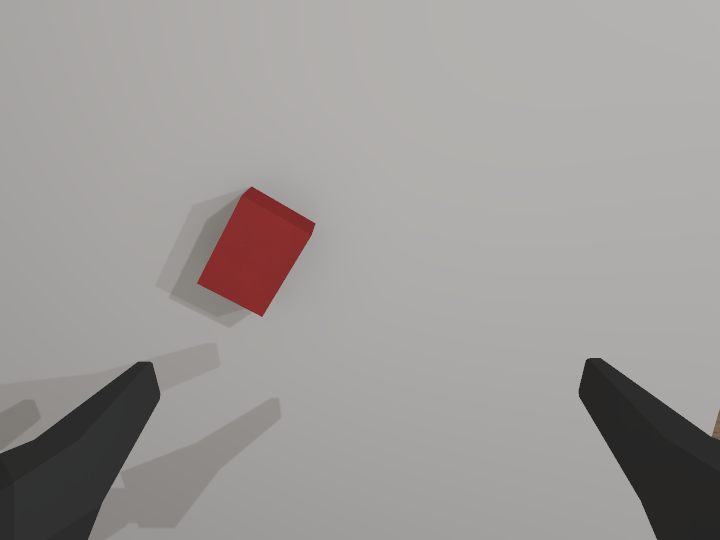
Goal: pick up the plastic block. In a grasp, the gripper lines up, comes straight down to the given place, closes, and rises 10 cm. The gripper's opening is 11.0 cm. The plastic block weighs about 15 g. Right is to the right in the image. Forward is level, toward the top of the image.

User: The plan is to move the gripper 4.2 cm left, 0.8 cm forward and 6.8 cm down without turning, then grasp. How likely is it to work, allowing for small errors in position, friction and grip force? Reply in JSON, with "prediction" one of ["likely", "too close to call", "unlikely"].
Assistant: {"prediction": "likely"}
